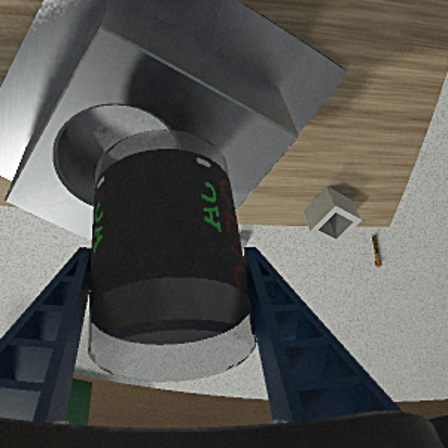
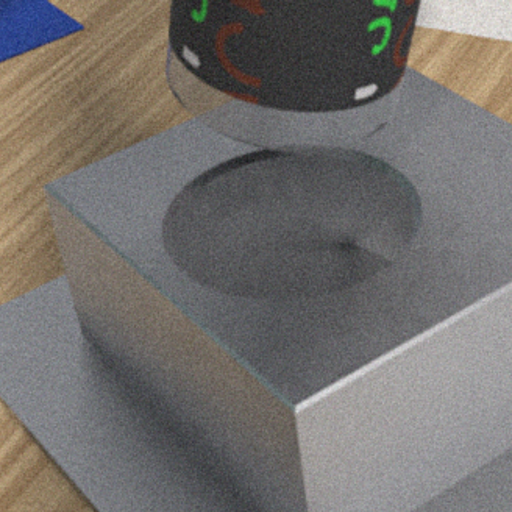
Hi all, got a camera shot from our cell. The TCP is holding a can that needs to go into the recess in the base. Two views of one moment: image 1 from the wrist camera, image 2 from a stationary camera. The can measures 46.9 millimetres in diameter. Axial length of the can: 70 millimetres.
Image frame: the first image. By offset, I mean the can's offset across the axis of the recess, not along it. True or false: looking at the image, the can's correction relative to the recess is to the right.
False
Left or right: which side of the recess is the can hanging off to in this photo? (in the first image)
right
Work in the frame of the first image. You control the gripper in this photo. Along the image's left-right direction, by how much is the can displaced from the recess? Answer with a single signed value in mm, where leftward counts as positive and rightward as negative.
-16.8 mm
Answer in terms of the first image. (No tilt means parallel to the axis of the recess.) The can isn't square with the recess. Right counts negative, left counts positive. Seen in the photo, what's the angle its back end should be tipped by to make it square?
4°
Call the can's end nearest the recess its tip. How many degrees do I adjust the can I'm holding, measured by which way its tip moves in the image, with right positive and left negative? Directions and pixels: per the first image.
4°
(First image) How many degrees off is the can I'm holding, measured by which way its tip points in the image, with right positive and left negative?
-4°
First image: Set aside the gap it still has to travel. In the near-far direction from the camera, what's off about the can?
It's too near the camera.
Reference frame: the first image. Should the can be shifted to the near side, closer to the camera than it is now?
No
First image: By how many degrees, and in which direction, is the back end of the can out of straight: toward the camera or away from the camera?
13°, away from the camera
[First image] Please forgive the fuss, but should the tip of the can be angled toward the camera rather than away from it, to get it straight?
No
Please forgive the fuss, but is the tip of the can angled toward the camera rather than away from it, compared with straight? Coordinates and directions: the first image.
Yes
